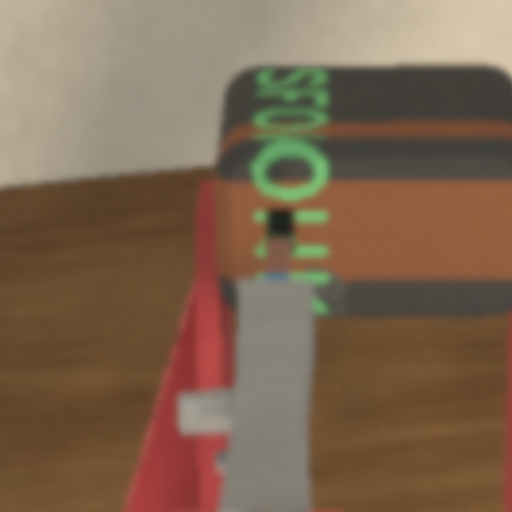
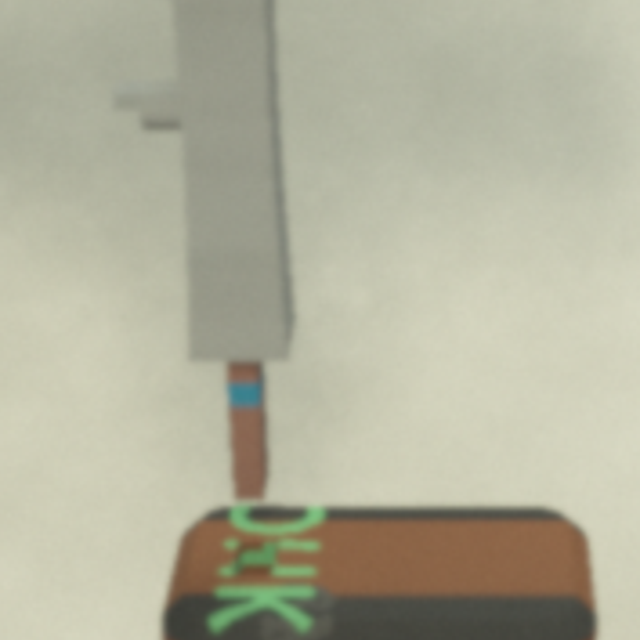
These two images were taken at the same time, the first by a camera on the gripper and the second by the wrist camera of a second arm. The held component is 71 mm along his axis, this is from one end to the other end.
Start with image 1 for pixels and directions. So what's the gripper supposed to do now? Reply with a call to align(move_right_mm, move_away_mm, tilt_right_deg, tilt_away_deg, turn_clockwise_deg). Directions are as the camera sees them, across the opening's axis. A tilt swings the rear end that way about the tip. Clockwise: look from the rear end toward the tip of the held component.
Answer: align(0.0, 0.0, 0, 0, 0)
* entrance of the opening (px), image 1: (280, 232)
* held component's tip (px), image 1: (279, 258)
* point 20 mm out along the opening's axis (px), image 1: (274, 346)
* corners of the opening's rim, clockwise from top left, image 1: (264, 209), (294, 209), (295, 254), (265, 254)
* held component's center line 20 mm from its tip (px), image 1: (273, 378)
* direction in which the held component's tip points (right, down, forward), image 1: [0.01, -0.43, 0.90]
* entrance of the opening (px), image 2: (255, 556)
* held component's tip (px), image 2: (251, 487)
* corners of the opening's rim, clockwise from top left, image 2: (239, 539), (277, 539), (272, 573), (232, 573)
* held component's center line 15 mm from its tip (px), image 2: (239, 260)
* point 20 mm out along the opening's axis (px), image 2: (239, 259)
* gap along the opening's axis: 5 mm
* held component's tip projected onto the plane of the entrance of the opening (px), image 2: (255, 556)
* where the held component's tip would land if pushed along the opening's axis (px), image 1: (280, 232)
